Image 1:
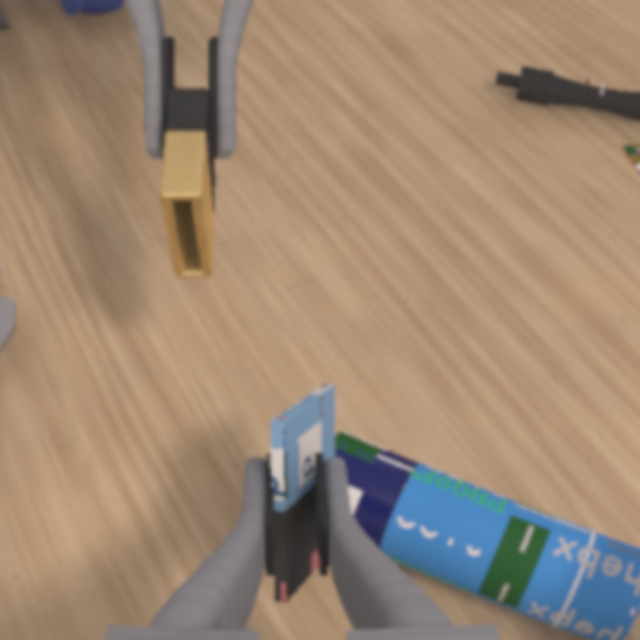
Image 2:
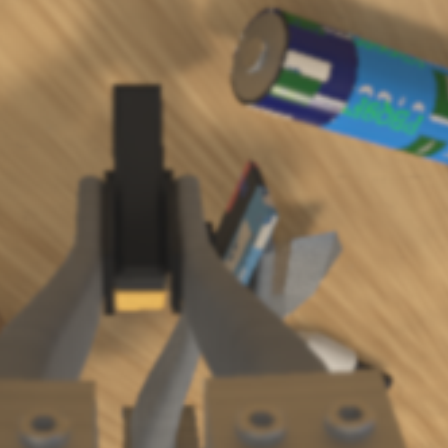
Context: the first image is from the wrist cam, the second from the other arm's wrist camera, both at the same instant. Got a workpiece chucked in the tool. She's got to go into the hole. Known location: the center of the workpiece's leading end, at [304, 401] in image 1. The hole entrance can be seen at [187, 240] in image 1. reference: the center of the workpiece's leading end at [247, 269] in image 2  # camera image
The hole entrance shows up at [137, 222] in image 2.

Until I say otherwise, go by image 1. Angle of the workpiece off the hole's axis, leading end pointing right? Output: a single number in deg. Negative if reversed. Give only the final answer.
-1
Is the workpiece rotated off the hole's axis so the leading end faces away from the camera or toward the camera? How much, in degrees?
Toward, 37°
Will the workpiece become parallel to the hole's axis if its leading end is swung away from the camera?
Yes
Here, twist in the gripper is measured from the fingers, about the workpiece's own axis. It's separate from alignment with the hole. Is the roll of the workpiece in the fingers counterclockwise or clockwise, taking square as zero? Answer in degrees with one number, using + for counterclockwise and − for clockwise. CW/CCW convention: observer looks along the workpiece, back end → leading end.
22
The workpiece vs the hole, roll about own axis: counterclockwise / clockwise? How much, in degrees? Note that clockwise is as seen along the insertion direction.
Counterclockwise, 23°
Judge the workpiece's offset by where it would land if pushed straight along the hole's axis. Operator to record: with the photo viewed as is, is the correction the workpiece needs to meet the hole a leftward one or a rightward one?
Leftward
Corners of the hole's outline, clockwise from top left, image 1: [172, 202], [191, 202], [201, 273], [184, 273]
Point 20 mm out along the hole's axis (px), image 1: [182, 338]
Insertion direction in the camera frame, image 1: [-0.06, -0.82, 0.57]
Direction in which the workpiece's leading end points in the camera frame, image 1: [0.01, -1.00, -0.04]
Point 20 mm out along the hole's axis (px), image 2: [137, 251]
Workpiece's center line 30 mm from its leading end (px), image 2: [231, 212]
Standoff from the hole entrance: 32 mm
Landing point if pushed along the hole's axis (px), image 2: [267, 225]
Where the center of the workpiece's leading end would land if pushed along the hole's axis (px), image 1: [300, 236]
